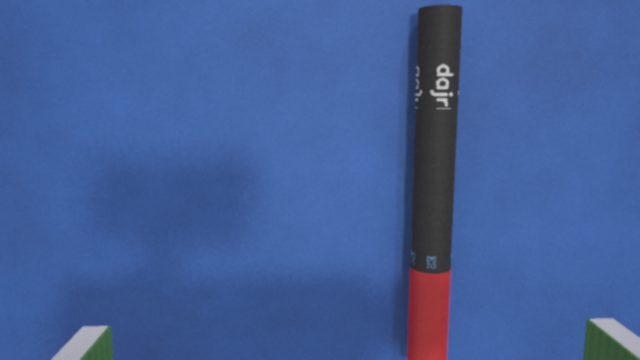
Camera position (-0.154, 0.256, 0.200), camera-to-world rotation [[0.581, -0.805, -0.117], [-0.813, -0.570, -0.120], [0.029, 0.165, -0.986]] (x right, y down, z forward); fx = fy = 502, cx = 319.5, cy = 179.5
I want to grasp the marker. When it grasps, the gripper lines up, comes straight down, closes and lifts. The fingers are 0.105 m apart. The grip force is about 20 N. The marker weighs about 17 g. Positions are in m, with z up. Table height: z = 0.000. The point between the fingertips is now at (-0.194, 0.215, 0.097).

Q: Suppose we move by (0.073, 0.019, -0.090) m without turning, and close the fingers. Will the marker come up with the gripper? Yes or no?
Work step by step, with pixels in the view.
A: Open fingertips: (264, 57) and (540, 57)
Their height above the table: 0.007 m
Way in: clear.
The fingers overlap it by 0.009 m from their tips.
Width at the pads: 0.017 m
Once gripped, the pads press on it head-on.
Weight: about 17 g
Center of mass: (433, 194), 0.053 m horizontally from the middle of where it's gripped
The pads can hold that.
Answer: Yes
